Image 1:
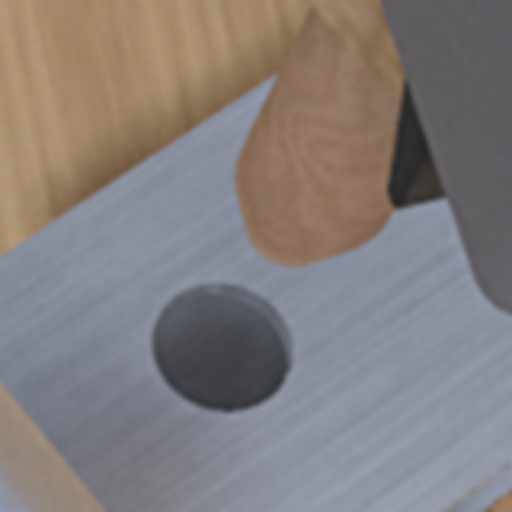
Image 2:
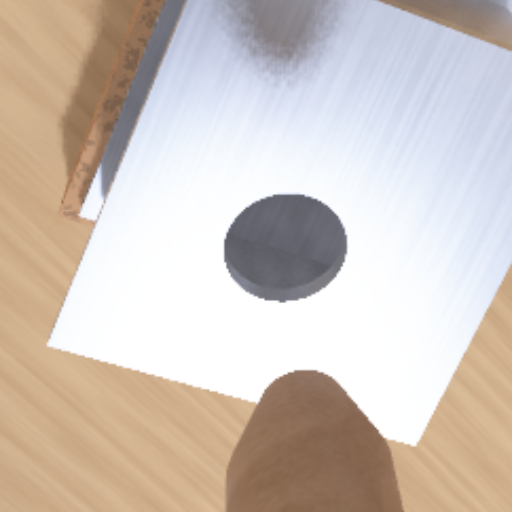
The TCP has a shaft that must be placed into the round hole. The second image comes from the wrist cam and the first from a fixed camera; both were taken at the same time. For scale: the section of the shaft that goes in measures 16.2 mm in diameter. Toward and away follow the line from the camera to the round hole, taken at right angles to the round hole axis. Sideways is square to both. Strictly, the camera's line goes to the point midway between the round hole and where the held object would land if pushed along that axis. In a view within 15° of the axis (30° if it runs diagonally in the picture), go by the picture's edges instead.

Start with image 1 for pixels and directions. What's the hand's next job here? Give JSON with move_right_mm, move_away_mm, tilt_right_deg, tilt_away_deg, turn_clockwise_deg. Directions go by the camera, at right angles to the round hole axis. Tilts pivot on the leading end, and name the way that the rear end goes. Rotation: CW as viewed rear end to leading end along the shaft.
{"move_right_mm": 0.1, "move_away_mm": -0.1, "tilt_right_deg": 0, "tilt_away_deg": 0, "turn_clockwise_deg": 0}
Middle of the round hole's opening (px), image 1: (222, 347)
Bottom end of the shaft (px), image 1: (290, 226)
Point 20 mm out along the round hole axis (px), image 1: (264, 273)
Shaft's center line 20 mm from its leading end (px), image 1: (343, 133)
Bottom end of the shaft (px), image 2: (302, 406)
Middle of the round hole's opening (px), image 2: (285, 248)
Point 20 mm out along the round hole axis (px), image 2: (296, 342)
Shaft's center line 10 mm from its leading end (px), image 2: (310, 477)
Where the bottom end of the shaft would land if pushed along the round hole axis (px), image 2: (285, 248)
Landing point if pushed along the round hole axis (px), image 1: (222, 345)
